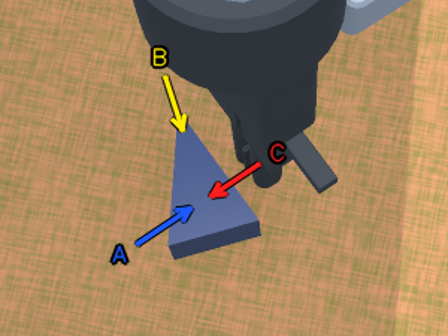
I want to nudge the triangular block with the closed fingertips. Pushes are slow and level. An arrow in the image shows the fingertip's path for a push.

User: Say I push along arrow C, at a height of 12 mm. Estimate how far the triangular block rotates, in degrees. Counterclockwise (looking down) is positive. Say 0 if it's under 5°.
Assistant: 0

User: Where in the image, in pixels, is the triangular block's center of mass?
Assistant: (204, 199)
